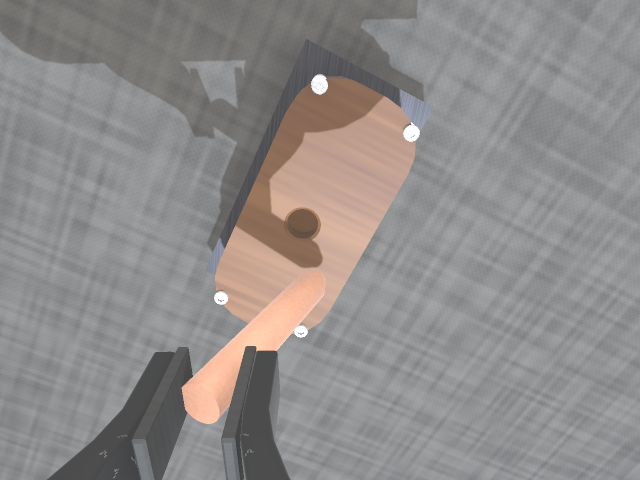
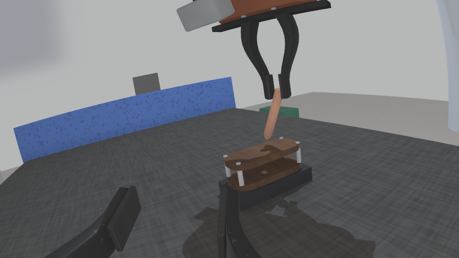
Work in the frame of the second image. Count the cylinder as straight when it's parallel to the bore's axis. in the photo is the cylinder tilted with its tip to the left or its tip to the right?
left
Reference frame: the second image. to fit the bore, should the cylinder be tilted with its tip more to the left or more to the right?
right
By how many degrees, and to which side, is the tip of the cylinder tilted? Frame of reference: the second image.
20° to the left
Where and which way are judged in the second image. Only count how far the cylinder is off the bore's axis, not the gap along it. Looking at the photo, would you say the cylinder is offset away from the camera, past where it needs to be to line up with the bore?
Yes
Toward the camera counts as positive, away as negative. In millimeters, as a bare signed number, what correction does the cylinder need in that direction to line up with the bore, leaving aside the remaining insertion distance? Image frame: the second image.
15.4
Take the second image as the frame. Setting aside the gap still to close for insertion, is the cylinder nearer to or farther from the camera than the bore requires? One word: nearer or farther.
farther
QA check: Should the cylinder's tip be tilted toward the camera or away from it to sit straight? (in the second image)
The tip should be tilted 12° toward the camera.
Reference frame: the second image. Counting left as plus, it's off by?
-3.8 mm
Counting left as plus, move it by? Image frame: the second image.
3.8 mm
